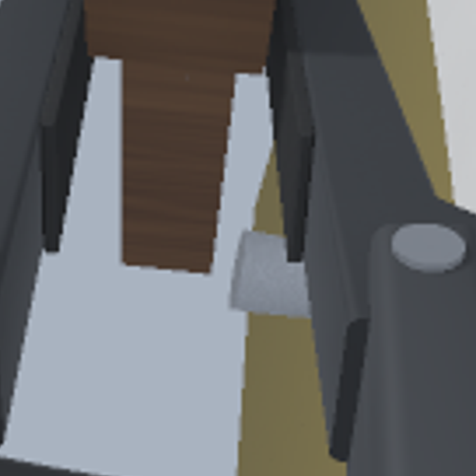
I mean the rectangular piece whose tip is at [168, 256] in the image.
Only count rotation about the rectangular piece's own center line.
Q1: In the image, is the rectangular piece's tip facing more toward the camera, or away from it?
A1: Away

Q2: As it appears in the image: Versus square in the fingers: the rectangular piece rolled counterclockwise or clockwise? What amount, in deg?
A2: Clockwise, 4°
